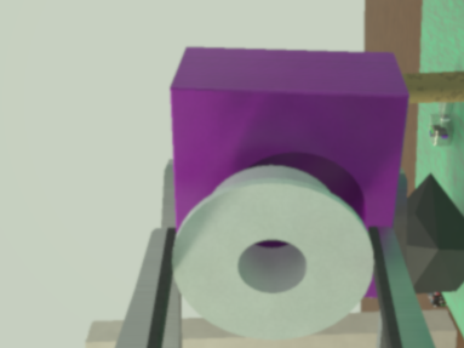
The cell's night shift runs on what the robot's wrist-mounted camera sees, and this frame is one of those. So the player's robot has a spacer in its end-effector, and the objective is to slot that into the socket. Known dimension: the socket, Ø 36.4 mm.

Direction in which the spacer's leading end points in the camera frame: [0.03, -0.46, 0.89]
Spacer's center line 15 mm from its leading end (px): [272, 263]
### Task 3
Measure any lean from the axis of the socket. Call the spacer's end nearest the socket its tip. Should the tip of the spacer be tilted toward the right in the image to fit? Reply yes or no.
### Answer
yes
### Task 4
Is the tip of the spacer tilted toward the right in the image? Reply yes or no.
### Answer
no
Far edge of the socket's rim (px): [294, 268]
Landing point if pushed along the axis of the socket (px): [272, 212]
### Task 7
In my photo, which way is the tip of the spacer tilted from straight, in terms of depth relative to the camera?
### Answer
Toward the camera
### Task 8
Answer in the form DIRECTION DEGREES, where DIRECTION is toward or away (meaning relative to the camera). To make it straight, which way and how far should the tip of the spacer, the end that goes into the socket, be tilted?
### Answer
away 2
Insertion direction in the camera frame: [0.07, -0.43, 0.90]
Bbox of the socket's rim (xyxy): [226, 152, 366, 268]
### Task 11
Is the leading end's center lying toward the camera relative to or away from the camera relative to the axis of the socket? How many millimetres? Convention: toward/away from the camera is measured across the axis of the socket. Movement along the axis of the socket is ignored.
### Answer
Away, 0.1 mm
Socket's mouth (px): [295, 212]
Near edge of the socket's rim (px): [297, 152]
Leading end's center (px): [271, 223]
